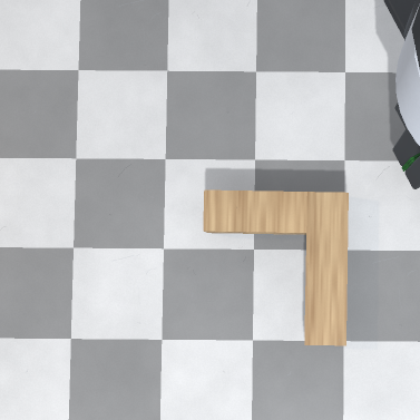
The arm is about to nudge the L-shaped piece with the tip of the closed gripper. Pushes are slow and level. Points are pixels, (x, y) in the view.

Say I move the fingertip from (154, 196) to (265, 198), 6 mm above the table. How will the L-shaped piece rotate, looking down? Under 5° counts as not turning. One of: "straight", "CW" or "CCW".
CW
